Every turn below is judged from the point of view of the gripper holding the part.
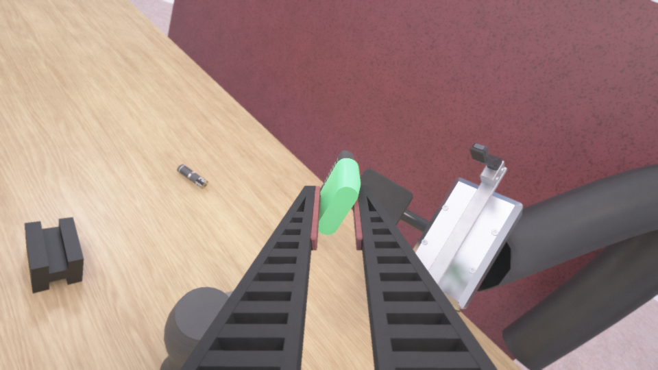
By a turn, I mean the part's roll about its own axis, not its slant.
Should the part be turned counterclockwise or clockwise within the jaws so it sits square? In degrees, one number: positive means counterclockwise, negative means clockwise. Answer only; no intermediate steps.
26.9
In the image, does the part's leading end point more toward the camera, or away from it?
away
